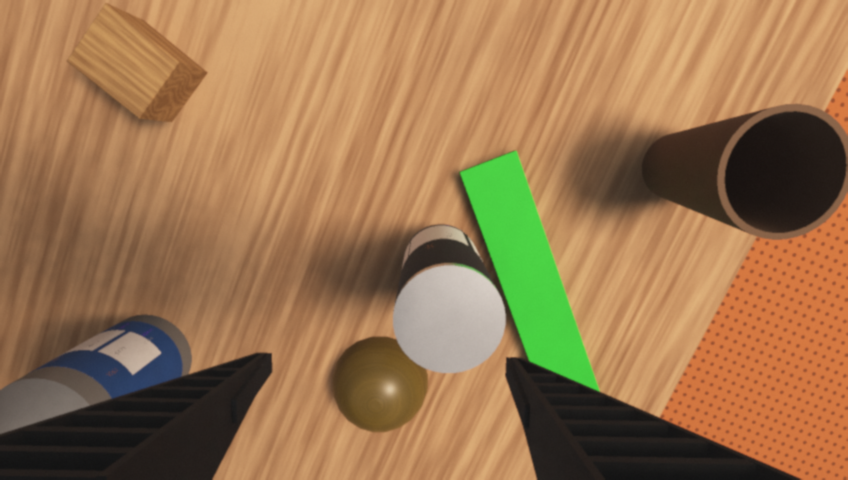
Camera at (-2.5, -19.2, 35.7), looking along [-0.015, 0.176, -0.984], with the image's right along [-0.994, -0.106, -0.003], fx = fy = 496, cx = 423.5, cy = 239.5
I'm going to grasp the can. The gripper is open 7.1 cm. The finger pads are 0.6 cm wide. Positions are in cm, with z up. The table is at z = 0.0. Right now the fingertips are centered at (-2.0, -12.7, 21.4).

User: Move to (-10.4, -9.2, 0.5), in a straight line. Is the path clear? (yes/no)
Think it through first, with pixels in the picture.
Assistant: Path of the gripper's tip: (388, 364) to (519, 299)
Height above the table: 21.4 cm to 0.5 cm
After 9.0 cm, a finger hits the can at (393, 318).
Answer: no
